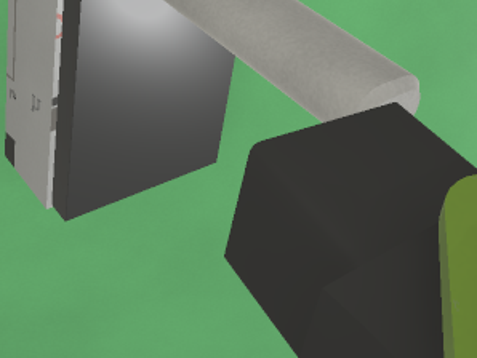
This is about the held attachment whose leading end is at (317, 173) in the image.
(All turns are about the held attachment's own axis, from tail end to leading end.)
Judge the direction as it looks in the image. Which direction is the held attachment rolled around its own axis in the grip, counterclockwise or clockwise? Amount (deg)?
clockwise, 5 degrees
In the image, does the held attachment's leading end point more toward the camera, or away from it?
away
